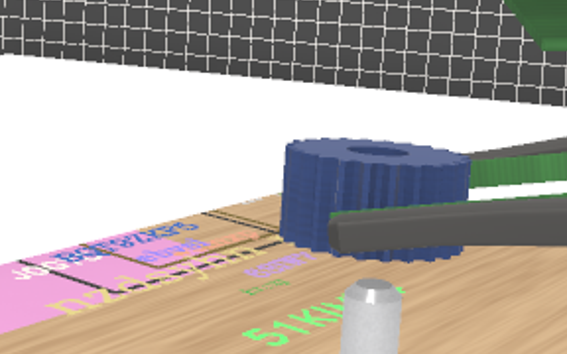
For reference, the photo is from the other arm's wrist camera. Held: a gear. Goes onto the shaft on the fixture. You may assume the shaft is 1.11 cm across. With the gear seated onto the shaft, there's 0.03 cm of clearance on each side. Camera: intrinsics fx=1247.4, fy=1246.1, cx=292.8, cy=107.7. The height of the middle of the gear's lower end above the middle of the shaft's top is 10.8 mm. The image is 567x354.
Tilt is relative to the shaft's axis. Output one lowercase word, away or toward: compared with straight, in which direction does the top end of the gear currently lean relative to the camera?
away
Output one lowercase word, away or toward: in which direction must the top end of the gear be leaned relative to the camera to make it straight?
toward
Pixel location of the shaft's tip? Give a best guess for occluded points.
(374, 284)
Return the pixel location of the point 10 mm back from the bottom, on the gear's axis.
(375, 187)
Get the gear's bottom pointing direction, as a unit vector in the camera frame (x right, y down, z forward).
[-0.07, 0.99, 0.10]
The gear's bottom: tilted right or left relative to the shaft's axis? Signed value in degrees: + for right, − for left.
0
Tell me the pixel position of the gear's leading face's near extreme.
(369, 259)
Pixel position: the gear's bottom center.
(370, 241)
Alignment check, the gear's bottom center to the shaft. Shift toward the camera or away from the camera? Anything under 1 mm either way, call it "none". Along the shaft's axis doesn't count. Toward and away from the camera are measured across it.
away
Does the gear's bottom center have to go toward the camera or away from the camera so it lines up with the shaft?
away
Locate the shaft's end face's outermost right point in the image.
(392, 285)
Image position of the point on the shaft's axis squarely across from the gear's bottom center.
(378, 229)
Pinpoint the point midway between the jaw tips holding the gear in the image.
(341, 205)
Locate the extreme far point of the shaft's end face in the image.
(374, 278)
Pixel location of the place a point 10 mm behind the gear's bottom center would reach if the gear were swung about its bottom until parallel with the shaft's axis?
(374, 187)
